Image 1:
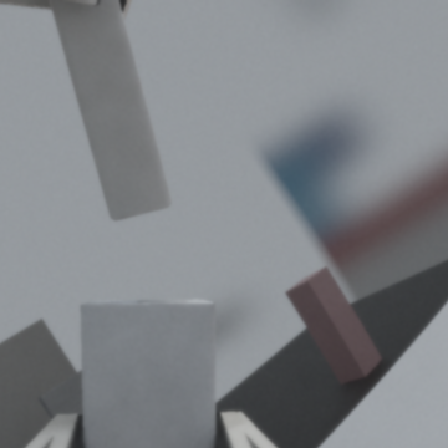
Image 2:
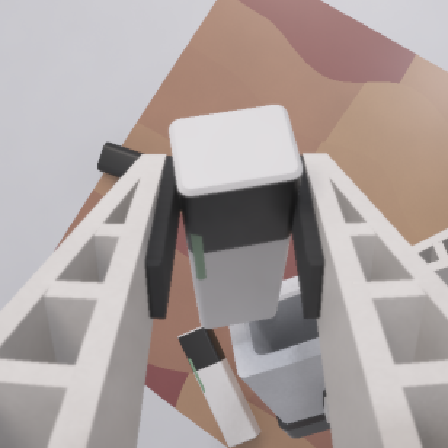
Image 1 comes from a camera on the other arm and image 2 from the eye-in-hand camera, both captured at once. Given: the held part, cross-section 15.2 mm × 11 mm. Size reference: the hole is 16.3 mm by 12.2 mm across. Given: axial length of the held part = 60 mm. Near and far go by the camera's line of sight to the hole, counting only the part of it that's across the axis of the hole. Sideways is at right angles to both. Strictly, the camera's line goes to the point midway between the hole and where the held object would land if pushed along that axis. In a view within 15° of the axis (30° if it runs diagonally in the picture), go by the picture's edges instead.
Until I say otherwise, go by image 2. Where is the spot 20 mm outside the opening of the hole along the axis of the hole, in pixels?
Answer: [256, 279]
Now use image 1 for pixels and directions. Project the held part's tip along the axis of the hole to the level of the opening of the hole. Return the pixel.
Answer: [142, 300]
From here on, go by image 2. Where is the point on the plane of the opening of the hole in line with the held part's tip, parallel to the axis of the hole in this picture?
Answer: [260, 333]
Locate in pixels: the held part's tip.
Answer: [234, 298]
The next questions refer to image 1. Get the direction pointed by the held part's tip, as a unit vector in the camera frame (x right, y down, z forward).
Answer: [0.25, 0.89, 0.39]
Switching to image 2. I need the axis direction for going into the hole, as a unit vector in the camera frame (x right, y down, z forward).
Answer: [0.34, 0.71, 0.62]
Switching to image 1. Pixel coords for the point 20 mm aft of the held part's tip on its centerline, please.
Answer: [113, 102]
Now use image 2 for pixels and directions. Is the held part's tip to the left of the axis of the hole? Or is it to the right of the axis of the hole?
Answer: Left
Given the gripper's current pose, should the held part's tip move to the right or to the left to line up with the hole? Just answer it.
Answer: Right
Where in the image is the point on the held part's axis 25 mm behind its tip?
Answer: [234, 252]
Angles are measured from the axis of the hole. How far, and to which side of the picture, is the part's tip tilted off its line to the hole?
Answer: 11.1° to the left
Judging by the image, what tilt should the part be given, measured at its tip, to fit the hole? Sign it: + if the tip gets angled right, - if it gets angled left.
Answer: 11.1°
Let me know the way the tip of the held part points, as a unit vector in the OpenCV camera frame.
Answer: [0.01, 0.61, 0.79]
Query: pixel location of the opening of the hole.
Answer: [284, 321]
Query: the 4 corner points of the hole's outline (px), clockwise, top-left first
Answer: [245, 310], [313, 287], [326, 333], [254, 356]
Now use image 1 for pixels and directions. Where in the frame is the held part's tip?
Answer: [141, 208]
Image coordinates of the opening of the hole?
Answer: [147, 301]
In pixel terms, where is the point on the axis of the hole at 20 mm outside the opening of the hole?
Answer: [146, 186]
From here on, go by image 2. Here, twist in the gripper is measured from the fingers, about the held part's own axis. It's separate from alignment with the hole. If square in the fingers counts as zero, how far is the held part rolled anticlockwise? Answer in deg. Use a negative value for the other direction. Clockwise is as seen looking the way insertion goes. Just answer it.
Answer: 10.3
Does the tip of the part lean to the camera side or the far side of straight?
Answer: It leans to the far side, by 19.1°.
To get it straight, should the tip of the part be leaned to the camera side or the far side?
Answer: Lean it 19.1° to the camera side.
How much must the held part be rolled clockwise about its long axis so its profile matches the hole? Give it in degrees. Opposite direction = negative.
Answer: -0.9
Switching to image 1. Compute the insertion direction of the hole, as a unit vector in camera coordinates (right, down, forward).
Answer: [0.01, 0.99, 0.11]
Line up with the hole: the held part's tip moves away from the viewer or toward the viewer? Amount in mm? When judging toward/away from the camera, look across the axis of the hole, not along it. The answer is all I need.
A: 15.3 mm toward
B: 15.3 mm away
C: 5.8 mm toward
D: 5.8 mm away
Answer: C
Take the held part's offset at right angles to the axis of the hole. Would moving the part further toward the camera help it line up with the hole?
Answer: Yes
